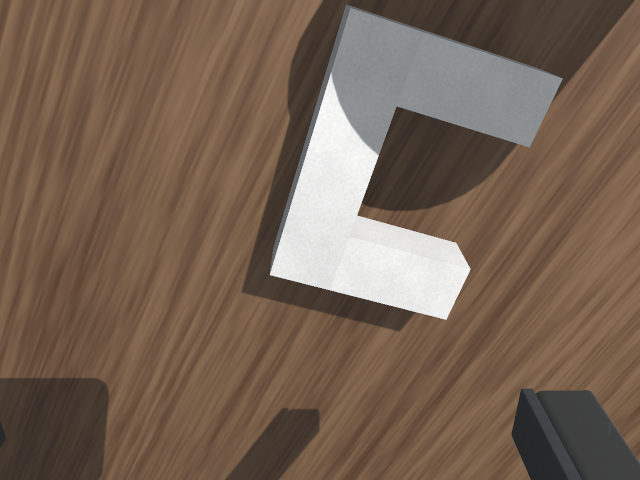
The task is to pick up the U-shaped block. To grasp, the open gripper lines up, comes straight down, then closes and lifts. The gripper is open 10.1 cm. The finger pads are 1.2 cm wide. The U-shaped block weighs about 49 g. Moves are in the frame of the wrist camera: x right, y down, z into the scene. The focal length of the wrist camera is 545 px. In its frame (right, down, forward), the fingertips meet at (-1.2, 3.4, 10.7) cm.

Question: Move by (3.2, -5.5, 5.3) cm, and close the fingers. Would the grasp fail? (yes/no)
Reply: no

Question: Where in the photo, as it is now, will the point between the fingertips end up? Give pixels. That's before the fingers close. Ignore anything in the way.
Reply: (390, 167)

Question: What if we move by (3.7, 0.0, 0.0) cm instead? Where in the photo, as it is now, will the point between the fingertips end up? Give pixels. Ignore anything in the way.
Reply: (449, 412)
